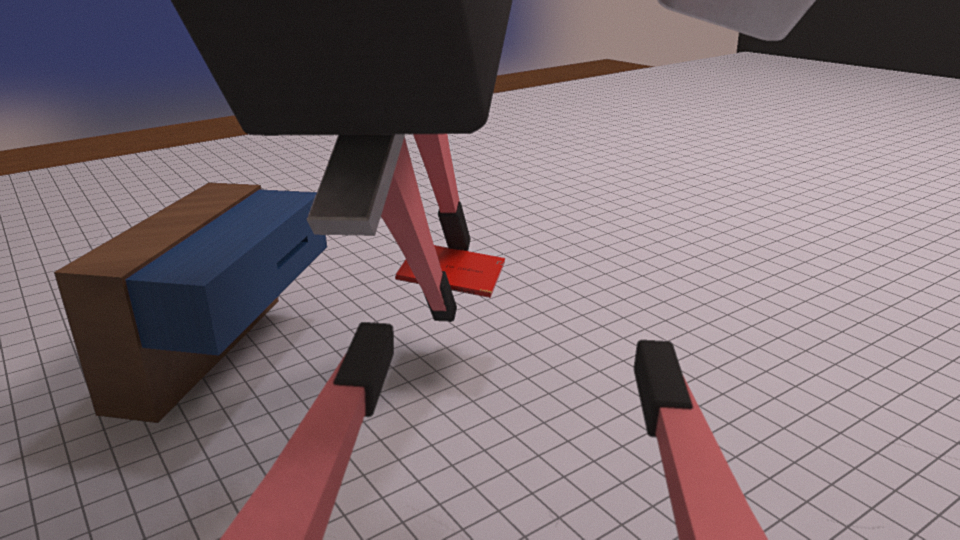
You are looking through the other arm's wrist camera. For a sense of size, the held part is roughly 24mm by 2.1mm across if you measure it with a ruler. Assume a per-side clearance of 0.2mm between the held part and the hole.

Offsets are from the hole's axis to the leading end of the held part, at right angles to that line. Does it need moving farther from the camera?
No.
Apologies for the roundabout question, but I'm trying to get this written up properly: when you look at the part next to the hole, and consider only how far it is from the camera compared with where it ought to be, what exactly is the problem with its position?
It's too far from the camera
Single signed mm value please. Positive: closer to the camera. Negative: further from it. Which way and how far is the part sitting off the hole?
-3
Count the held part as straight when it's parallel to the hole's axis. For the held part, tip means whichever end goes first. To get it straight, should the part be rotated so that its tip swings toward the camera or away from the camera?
Away from the camera
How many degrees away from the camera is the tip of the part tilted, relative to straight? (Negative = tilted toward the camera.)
-3°
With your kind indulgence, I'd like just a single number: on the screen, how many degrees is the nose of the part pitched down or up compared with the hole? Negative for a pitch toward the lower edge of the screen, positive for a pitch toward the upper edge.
+7°
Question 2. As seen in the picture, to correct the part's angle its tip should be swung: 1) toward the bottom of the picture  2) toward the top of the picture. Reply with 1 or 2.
1
